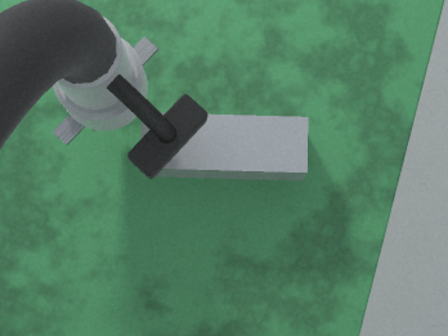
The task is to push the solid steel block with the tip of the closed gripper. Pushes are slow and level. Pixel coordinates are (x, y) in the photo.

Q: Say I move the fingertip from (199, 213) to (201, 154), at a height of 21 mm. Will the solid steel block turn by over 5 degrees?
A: Yes

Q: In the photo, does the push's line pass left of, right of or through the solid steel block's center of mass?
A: Left of it

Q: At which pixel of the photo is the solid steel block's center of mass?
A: (224, 147)

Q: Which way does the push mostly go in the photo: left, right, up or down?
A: up
